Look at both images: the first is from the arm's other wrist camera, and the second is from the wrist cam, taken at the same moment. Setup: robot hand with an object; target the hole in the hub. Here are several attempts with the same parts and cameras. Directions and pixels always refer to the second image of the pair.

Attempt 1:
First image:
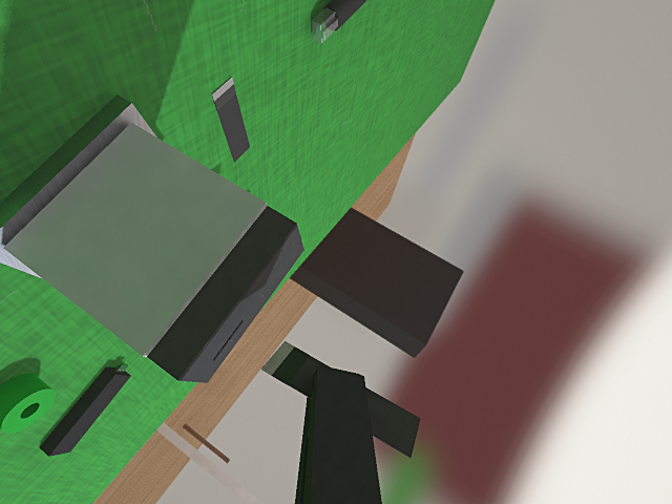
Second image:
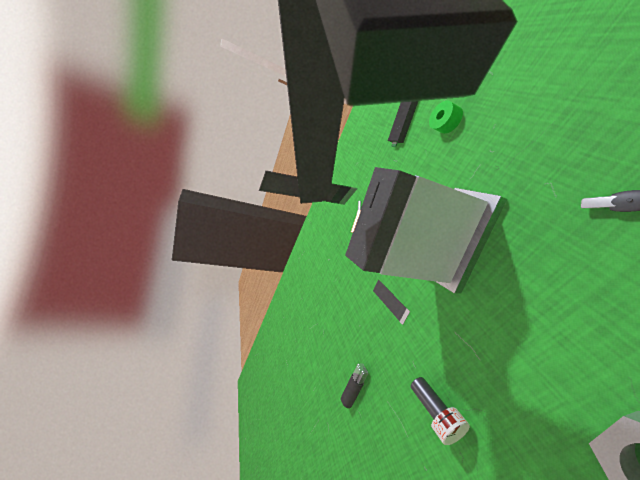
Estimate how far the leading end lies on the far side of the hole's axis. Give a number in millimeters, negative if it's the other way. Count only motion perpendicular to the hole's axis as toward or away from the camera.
0.0

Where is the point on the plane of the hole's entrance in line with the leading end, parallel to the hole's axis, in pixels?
[372, 202]

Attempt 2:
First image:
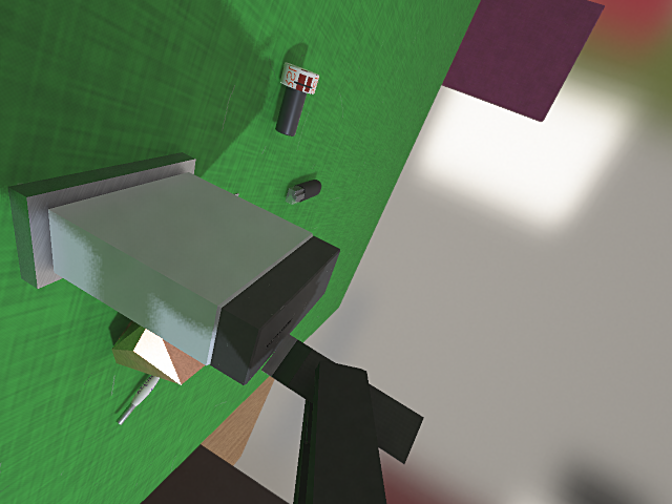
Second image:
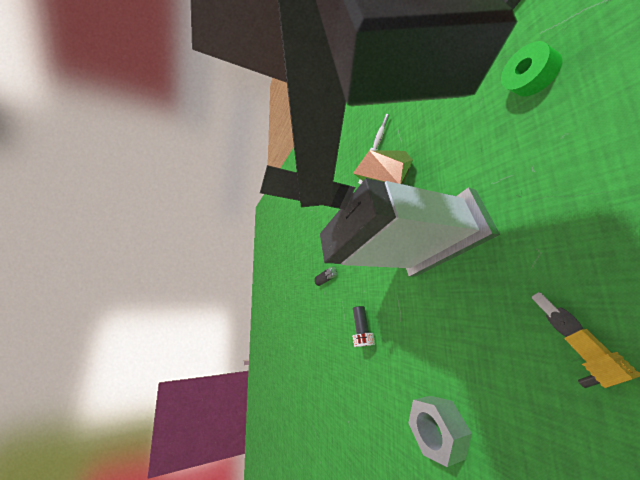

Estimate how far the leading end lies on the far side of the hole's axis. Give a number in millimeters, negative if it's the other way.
4.8

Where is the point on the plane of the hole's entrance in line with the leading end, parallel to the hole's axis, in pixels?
[350, 198]
